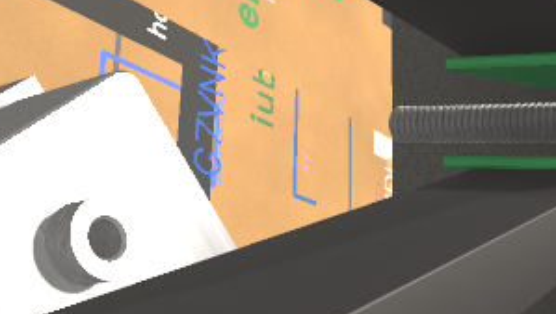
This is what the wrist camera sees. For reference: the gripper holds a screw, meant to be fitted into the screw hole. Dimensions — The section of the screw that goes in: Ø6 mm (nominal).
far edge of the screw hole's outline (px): [123, 234]
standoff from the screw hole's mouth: 69.2 mm

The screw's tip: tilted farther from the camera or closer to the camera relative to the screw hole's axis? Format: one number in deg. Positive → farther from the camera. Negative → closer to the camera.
7
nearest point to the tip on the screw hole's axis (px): [423, 167]
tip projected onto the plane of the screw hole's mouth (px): [78, 202]
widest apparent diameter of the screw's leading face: 36 px
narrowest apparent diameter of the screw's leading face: 22 px

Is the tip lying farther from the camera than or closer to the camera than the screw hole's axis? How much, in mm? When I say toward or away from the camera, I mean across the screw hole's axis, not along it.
4.3 mm closer

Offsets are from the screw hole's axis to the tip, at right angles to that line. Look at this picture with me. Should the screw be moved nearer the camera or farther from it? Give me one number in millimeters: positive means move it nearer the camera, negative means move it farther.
-4.3 mm

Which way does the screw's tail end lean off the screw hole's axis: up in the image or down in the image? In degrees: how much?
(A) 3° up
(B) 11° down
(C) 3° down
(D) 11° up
B

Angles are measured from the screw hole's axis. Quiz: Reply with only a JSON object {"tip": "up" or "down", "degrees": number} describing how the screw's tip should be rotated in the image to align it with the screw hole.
{"tip": "down", "degrees": 11}
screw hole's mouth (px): [107, 238]
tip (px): [399, 124]
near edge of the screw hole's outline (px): [91, 242]
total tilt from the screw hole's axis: 13°
